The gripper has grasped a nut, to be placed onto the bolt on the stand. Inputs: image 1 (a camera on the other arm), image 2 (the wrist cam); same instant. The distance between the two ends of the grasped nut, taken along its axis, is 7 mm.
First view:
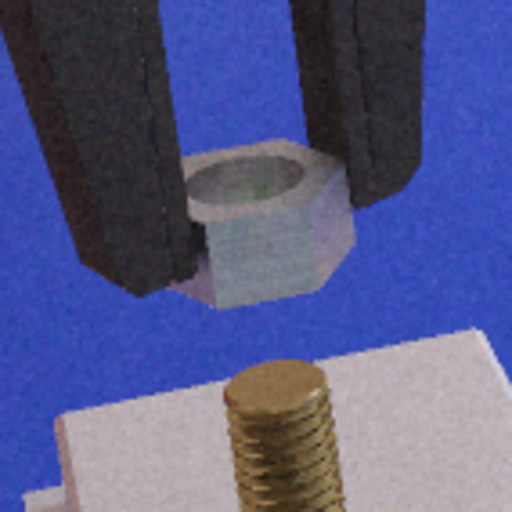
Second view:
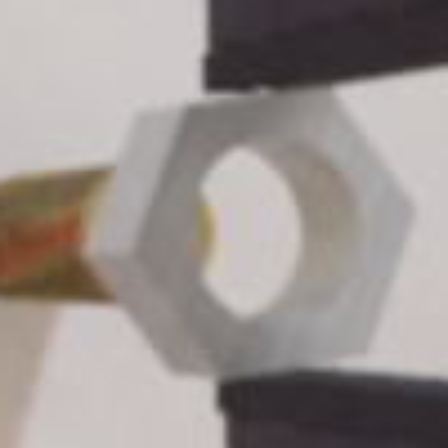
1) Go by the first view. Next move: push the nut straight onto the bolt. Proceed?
Yes. It's lined up and straight, so push it straight on.
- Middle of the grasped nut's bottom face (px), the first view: (256, 265)
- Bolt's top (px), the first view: (275, 382)
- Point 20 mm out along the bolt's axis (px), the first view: (239, 131)
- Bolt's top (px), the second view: (149, 233)
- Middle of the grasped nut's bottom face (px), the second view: (219, 232)
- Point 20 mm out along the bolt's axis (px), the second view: (313, 226)
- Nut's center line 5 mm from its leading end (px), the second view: (262, 231)
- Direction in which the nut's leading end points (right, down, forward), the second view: [-0.33, 0.09, 0.94]
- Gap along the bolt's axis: 9 mm
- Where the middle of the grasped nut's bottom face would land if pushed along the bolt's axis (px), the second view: (148, 235)
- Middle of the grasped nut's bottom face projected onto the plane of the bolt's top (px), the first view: (273, 383)
